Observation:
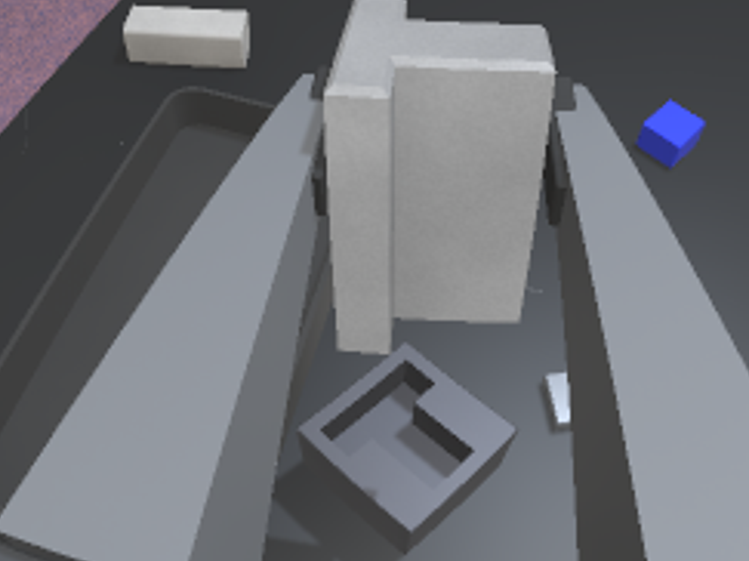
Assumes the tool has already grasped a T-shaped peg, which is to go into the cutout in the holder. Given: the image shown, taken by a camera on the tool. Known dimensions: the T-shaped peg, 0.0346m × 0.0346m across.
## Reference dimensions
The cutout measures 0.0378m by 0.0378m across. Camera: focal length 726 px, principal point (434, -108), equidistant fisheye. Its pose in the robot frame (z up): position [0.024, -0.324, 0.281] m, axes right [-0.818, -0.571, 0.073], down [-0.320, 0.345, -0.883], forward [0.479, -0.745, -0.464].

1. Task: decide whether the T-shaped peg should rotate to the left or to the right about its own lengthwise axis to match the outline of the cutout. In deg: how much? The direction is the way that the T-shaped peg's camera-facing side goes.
40 degrees left
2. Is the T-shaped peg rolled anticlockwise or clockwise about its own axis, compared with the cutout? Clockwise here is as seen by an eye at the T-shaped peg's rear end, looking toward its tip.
anticlockwise
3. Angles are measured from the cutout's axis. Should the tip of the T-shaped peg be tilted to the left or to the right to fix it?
The tip should be tilted to the left.
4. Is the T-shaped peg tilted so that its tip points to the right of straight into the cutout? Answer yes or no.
yes
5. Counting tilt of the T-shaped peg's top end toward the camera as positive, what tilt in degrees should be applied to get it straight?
11°
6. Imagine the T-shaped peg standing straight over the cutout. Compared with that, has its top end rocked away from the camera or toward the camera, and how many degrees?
Away from the camera, 11 degrees.
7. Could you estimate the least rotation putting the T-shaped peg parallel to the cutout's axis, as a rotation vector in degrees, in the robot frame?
[-8, -8, 0]
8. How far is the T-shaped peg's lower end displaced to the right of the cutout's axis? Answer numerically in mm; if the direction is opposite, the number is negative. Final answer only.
1.2
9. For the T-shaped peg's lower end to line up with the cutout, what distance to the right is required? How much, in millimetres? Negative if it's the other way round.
-1.2
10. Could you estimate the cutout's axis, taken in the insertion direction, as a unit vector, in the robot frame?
[0.00, 0.00, -1.00]
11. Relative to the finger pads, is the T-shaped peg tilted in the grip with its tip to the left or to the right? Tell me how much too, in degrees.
0 degrees
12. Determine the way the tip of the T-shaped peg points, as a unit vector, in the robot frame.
[-0.15, 0.15, -0.98]
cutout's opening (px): (408, 432)
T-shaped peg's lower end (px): (432, 296)
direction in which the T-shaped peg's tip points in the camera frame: [-0.04, 0.96, 0.28]
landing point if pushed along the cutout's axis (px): (411, 435)
